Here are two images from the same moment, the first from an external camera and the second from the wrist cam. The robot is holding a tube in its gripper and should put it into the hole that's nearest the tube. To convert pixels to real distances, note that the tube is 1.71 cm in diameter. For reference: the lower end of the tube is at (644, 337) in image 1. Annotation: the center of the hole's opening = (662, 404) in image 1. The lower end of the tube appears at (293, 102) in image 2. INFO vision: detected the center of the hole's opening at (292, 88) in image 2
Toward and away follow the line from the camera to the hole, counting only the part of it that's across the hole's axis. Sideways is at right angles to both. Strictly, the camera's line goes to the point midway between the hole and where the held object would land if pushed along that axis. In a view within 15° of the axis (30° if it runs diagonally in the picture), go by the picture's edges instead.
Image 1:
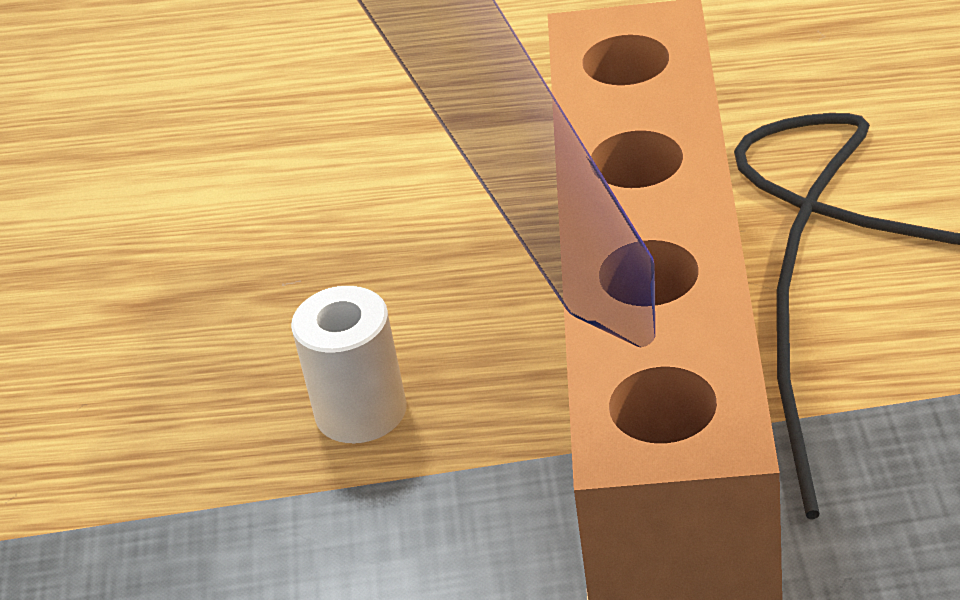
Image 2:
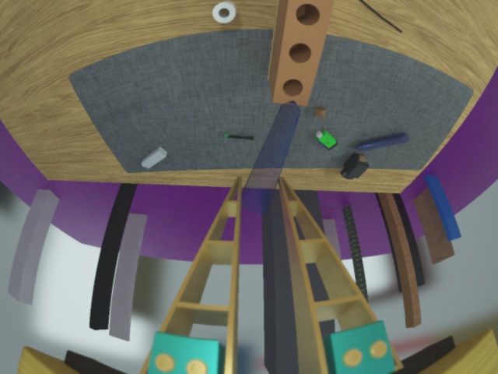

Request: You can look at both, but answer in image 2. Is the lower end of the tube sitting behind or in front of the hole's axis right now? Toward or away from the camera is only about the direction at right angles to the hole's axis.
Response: Behind

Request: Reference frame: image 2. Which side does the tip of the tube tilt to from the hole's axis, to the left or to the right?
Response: Right

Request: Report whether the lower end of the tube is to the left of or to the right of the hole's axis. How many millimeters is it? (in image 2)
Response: Left, 4 mm

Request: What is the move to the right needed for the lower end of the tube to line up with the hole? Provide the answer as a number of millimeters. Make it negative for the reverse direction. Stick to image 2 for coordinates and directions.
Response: 4
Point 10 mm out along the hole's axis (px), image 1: (659, 365)
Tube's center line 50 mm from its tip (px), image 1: (517, 140)
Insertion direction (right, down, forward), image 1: [0.12, 0.74, 0.66]
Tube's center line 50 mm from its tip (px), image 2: (279, 137)
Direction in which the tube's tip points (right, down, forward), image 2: [0.35, -0.79, 0.51]
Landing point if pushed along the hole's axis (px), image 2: (289, 91)
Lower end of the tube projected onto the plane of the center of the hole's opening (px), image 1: (651, 421)

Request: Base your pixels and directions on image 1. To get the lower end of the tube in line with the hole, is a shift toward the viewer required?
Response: No

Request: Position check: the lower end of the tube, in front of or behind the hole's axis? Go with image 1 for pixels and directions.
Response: In front
